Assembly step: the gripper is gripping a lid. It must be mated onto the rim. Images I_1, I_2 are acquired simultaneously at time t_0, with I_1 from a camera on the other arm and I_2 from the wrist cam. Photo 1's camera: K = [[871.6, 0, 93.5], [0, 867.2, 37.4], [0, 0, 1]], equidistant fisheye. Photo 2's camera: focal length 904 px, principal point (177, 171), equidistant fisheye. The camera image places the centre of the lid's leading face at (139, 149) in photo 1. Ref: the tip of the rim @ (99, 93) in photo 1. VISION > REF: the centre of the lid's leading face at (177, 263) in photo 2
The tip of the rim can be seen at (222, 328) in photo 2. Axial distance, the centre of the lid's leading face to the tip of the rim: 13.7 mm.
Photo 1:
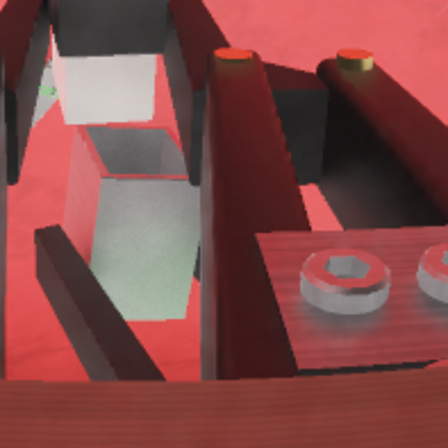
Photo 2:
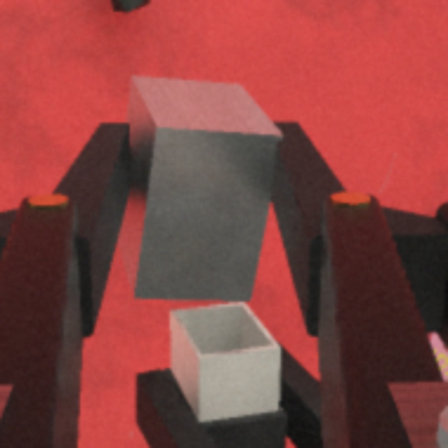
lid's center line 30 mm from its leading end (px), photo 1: (119, 280)
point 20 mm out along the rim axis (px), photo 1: (97, 183)
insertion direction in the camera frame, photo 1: [0.02, -0.91, -0.40]
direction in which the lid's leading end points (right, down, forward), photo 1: [0.12, -0.96, -0.25]
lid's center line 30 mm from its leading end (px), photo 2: (201, 109)
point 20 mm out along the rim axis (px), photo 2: (223, 229)
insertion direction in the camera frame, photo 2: [0.01, 0.97, 0.26]
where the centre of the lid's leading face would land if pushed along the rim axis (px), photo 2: (178, 330)
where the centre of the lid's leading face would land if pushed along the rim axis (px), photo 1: (142, 88)

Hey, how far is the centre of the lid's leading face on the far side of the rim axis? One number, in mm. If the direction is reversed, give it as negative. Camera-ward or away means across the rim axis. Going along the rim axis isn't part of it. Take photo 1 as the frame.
+3

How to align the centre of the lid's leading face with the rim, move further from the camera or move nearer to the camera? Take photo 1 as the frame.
nearer

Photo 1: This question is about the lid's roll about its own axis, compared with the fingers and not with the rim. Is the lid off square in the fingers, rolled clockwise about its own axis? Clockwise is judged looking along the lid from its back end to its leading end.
no

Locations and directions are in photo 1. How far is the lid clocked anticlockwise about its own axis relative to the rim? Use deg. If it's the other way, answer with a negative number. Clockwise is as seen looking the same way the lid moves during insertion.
-2

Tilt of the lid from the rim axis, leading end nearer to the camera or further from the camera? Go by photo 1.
further

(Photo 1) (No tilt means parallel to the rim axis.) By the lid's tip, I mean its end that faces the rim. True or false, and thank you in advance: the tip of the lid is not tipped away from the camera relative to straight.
False

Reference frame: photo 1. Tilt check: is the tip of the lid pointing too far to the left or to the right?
right

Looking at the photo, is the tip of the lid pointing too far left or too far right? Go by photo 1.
It's pointing too far right.

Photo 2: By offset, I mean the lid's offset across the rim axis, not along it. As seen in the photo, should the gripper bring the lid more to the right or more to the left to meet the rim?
It should bring it more to the right.

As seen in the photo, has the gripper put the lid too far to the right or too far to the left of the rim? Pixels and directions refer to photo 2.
It has put it too far to the left.
